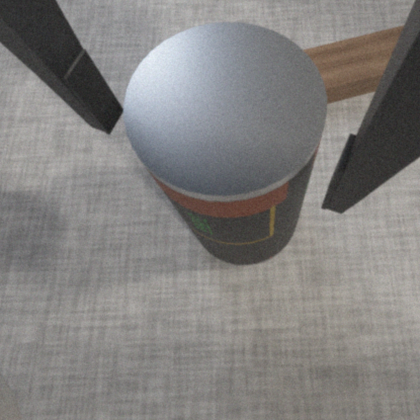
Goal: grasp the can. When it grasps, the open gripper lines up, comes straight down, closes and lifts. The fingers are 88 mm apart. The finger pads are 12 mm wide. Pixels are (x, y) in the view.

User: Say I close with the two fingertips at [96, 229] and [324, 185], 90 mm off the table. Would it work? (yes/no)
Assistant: no
